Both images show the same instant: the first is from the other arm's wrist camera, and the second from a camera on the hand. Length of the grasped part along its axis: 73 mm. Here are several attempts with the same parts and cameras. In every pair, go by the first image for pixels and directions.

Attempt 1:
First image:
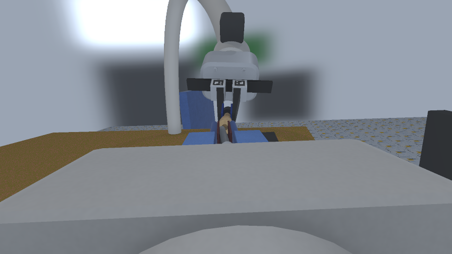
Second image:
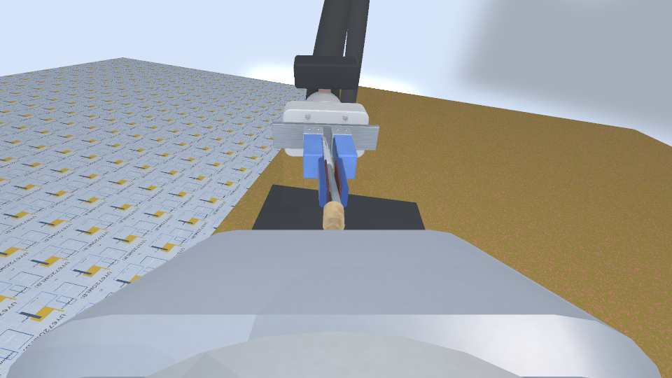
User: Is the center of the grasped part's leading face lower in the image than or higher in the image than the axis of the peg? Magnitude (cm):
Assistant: 0.00 cm
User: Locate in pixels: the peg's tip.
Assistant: (221, 128)
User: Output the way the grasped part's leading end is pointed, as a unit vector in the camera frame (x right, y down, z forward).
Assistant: [-0.05, 0.24, -0.97]
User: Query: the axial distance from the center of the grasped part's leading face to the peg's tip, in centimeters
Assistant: 0.53

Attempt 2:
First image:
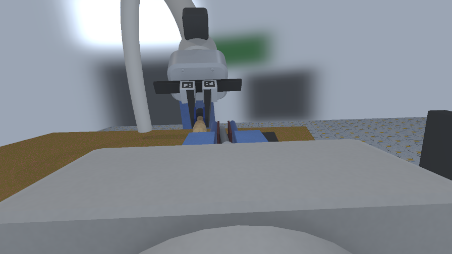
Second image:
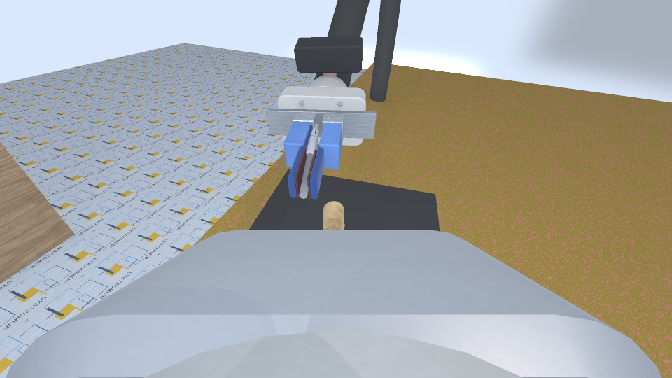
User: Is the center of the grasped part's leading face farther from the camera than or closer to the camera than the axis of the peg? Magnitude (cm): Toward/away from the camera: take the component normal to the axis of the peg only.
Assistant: 0.57 cm farther
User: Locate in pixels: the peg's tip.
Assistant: (221, 128)
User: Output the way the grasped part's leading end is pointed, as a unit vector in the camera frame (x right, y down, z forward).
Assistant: [0.11, 0.30, -0.95]
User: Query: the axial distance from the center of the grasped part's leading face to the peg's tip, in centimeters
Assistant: 0.56

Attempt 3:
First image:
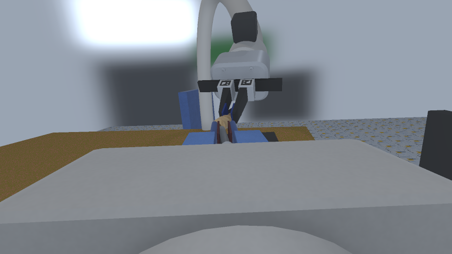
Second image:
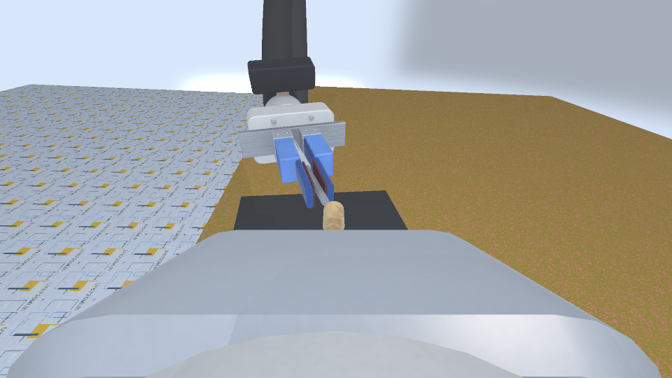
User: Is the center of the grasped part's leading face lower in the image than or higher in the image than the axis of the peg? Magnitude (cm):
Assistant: 0.01 cm higher
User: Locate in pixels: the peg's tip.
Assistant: (221, 128)
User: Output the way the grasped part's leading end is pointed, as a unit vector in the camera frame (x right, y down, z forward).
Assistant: [-0.26, 0.23, -0.94]
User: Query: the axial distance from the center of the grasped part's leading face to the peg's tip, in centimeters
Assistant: 0.88

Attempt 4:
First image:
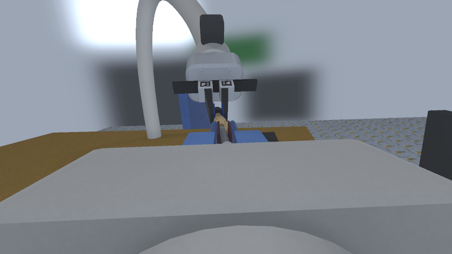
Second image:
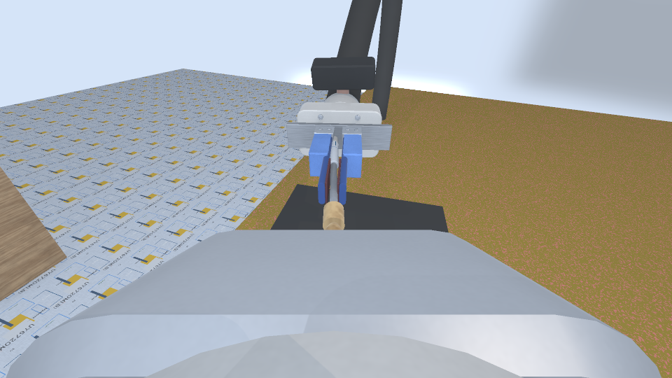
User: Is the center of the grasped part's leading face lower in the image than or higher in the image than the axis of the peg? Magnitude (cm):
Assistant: 0.00 cm
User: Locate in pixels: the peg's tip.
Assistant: (221, 128)
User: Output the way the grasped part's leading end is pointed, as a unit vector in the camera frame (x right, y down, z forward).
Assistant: [0.09, 0.23, -0.97]
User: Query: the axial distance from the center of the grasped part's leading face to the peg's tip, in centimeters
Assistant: 0.87
